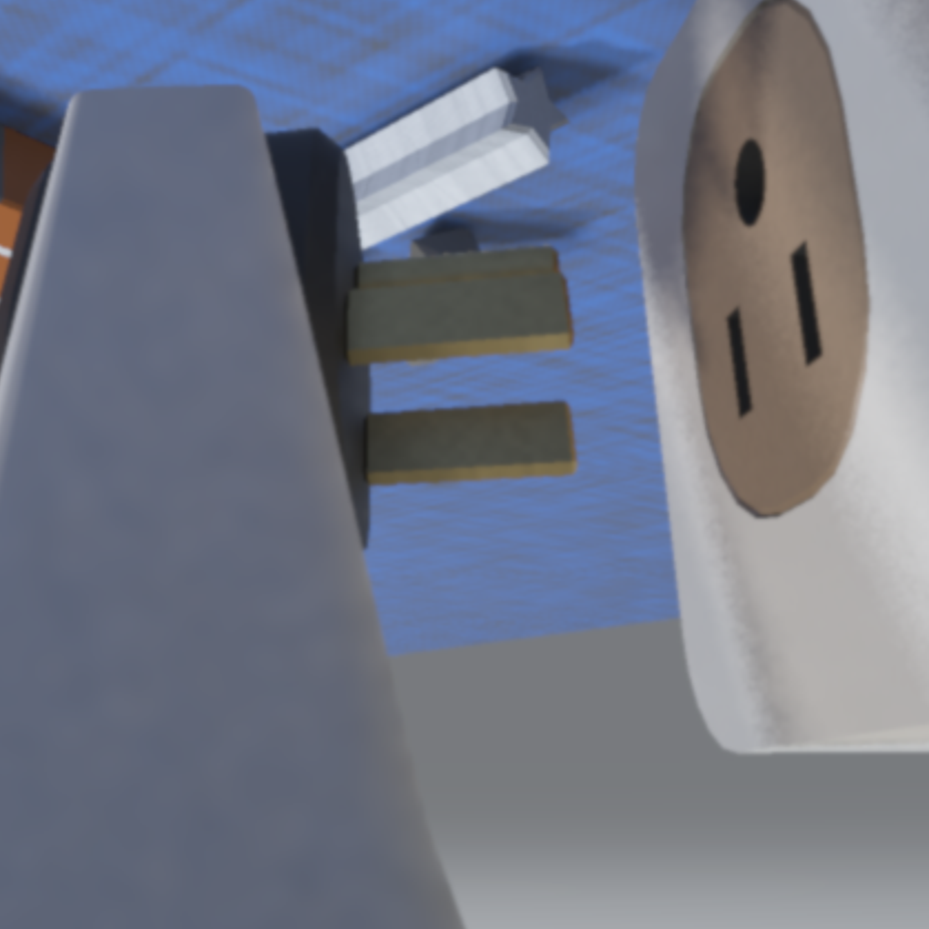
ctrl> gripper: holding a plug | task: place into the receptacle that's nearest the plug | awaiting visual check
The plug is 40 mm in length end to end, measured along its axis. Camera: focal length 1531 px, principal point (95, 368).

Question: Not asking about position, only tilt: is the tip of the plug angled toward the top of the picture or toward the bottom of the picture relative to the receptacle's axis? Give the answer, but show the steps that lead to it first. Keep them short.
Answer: Tip at (566, 327)
10 mm back along its center line: (427, 337)
If it were straight, that would be at (428, 330)
The difference has a component of 7.5 px toward the bottom of the picture
At about 13.38 px/mm, that's 7.5 / 13.38 = 0.6 mm
Its tail end leans asin(0.6 / 10) = 3° that way, so its tip points toward the top of the picture
Answer: Up
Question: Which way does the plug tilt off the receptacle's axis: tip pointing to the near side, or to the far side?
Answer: Near side
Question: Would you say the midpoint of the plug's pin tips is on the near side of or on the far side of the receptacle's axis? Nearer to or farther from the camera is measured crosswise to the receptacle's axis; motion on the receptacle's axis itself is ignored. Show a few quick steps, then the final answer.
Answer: Tip at (566, 327), receptacle at (760, 262)
Gap along the axis ≈ 11.0 mm
Pushed straight in, it lands at (719, 323)
Its miss has a component of 41.9 px to the far side
Scale that way ≈ 5.0 px/mm
Offset = 41.9 / 5.0 = 8.4 mm
Answer: Far side
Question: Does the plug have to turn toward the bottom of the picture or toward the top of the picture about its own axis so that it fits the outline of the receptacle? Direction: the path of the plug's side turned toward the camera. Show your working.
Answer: Across its tip, its midline runs from (564, 253) to (568, 395)
Matched to the receptacle, that would run from (568, 296) to (564, 354)
So it's rolled about 30° toward the top of the picture
Answer: Down
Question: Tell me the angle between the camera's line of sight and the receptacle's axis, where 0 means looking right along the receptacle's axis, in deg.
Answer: 70°
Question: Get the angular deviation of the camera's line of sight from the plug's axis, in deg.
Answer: 87°
